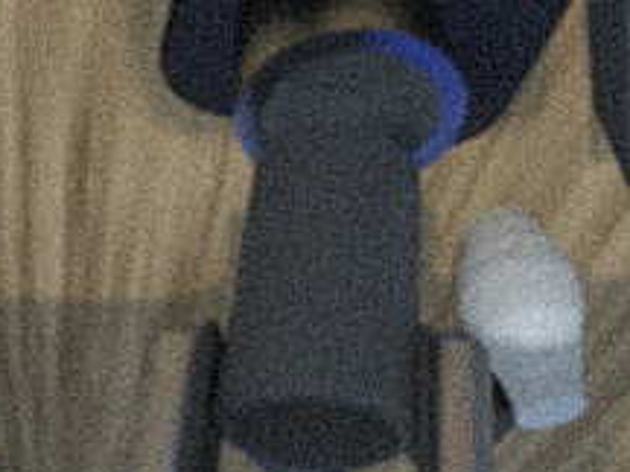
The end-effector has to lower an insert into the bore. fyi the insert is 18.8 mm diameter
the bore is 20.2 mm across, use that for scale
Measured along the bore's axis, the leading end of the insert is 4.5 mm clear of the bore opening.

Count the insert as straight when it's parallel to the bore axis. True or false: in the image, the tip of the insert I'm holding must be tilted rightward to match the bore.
False
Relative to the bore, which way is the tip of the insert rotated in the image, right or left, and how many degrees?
Right, 10 degrees
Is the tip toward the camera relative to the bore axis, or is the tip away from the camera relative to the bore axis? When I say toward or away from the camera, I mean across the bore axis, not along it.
away
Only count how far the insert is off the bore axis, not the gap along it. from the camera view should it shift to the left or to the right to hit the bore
to the right
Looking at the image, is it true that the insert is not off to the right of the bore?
Yes
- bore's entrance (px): [351, 118]
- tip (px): [337, 178]
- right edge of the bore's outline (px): [440, 105]
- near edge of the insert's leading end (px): [327, 121]
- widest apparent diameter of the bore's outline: 179 px
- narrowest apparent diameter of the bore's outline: 125 px
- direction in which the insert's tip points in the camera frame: [0.00, -0.68, 0.73]
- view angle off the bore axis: 46 degrees
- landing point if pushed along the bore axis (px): [333, 149]
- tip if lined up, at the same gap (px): [356, 148]
